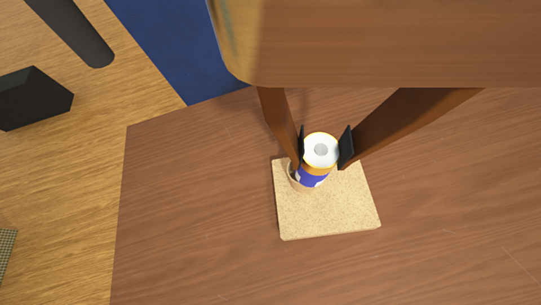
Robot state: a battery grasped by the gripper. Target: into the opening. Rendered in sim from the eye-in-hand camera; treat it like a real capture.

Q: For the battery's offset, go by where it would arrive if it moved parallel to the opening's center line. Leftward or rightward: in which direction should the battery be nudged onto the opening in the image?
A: Leftward

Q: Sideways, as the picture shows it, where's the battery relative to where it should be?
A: Too far right

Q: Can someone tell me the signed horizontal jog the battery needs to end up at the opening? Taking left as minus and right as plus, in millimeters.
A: -7.5 mm

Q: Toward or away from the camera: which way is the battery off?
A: Toward the camera

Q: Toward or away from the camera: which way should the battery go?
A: Away from the camera

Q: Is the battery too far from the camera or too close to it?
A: Too close to the camera, by 8.2 mm.

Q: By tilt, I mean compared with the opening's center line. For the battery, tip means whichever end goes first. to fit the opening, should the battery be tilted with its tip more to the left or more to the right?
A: right

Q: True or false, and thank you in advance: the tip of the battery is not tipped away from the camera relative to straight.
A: False

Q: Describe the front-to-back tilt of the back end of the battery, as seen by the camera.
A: Leaning toward the camera

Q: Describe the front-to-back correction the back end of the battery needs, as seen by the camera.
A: Leaning away from the camera
